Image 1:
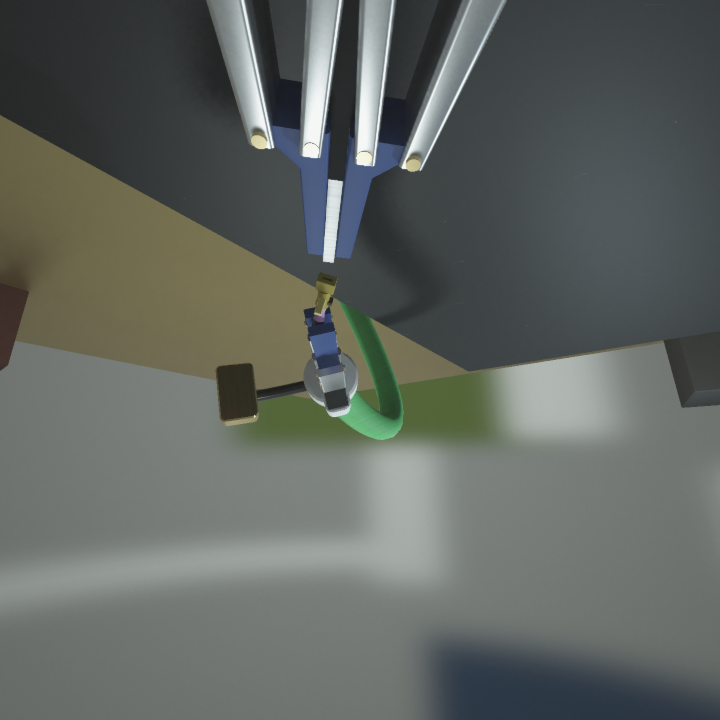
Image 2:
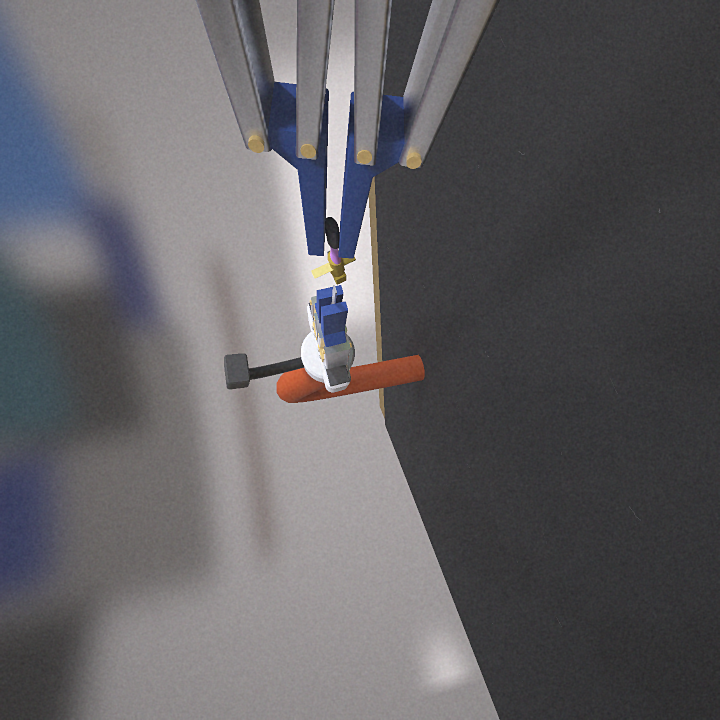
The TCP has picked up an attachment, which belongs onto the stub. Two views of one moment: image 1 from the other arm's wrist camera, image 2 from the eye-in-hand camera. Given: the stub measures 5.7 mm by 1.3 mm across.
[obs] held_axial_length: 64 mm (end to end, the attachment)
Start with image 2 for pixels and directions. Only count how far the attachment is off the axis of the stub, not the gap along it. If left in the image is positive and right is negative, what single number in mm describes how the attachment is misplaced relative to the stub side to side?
-1.0 mm
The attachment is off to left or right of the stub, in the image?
Right
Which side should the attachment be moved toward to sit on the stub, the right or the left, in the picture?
left
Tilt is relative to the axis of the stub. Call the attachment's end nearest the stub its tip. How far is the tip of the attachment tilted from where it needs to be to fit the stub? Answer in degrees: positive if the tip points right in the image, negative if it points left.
+4.5°
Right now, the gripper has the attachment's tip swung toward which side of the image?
Right
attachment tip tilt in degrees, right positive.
4.5
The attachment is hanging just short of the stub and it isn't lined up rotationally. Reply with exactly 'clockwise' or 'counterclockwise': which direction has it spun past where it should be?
counterclockwise
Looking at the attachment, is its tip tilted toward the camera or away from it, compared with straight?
away
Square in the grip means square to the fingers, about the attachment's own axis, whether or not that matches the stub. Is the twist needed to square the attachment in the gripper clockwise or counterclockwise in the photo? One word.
clockwise
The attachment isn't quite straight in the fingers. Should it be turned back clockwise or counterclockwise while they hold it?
It should be turned back clockwise, 28.5 degrees.
